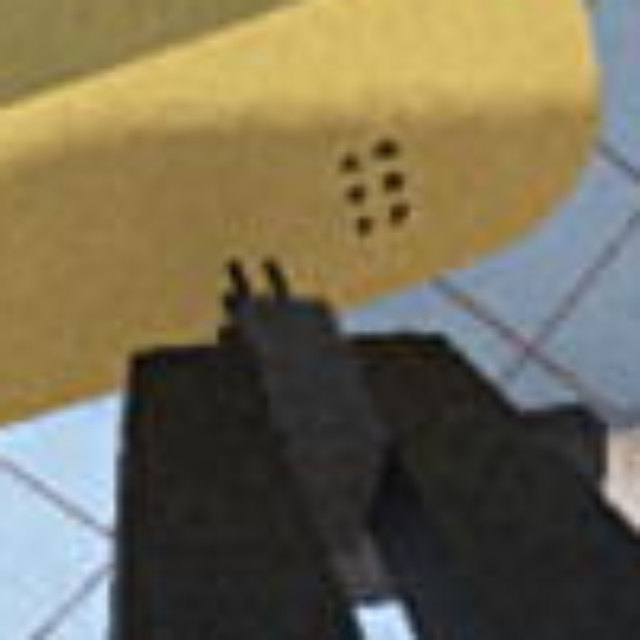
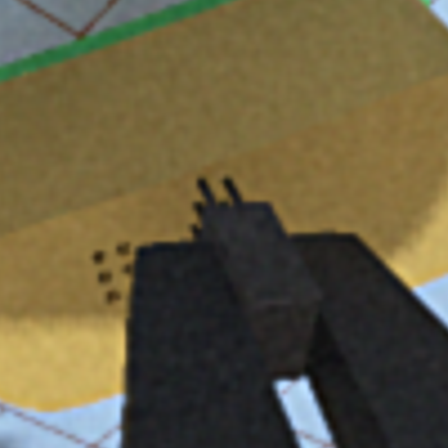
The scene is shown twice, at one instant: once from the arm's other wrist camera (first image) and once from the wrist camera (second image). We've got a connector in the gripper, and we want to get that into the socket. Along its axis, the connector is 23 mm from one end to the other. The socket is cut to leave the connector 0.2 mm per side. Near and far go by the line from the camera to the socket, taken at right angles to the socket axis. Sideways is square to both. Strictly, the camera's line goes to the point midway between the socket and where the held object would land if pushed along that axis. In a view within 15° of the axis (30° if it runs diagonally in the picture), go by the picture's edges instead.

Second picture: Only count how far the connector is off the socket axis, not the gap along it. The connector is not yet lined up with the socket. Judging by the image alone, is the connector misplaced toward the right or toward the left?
Toward the right

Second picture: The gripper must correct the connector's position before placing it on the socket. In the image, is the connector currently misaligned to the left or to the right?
To the right

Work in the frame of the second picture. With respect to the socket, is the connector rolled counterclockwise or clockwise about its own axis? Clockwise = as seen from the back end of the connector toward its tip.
clockwise

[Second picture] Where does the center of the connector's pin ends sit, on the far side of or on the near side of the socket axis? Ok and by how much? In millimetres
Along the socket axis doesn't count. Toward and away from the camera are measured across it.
near side, 4 mm
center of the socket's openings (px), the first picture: (375, 189)
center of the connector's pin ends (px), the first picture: (246, 297)
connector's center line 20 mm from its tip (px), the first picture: (315, 474)
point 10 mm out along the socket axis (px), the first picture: (422, 264)
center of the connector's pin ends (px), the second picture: (210, 204)
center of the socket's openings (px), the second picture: (119, 273)
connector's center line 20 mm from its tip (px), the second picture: (269, 324)
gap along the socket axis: 0 mm
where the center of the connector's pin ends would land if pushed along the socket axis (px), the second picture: (210, 203)
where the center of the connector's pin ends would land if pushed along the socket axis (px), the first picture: (245, 296)

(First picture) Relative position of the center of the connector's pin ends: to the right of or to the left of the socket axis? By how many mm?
left, 11 mm

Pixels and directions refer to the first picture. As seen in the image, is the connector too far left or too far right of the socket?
Too far left
